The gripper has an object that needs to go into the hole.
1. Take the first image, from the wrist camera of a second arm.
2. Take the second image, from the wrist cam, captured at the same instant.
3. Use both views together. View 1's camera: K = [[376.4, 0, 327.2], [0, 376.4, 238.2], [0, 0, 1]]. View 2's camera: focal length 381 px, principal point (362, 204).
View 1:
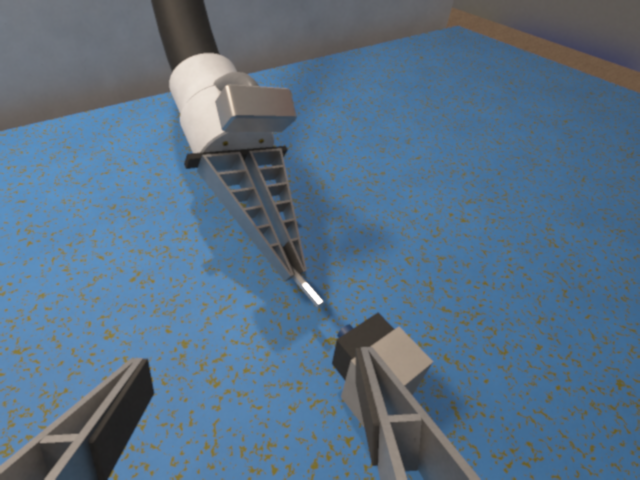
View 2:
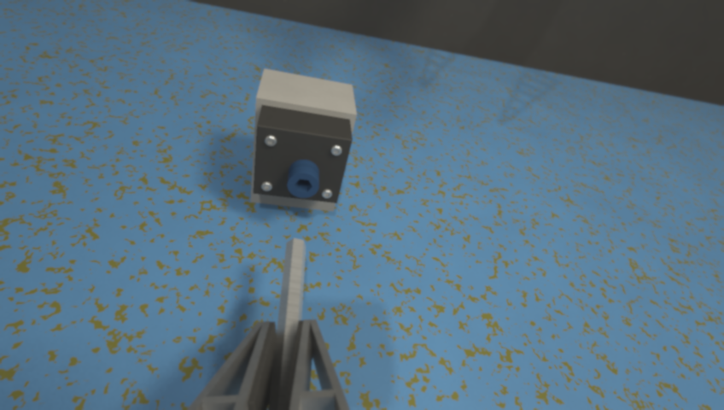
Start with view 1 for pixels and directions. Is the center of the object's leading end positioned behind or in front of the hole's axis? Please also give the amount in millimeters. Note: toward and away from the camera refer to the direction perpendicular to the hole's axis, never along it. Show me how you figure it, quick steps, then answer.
View 1: tip at (321, 305), hole at (343, 330)
View 2: tip at (296, 243), hole at (303, 185)
Let g be the gap along the axis, d the offset away from view 1's camera, and s the offset to the right in view 1
s ≈ -0.5 mm
In view 1 it looks 25.2 mm out along the axis: 0.94 g - 0.33 d = 25.2
In view 2 it looks 20.1 mm out along the axis: 0.62 g + 0.68 d - 0.39 s = 20.1
Solving: g = 28.1 mm, d = 3.7 mm
Final answer: 3.7 mm behind

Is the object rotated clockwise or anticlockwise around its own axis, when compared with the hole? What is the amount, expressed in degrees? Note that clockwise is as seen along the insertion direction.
9° clockwise
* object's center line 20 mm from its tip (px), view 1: (306, 287)
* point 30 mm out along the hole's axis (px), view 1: (318, 301)
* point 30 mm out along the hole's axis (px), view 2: (300, 240)
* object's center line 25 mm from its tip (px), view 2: (290, 307)
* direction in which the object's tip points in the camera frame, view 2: [-0.06, -0.68, 0.73]
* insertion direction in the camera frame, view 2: [-0.08, -0.66, 0.75]
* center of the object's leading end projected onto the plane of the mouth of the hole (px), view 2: (299, 192)
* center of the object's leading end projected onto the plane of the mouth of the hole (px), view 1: (344, 332)
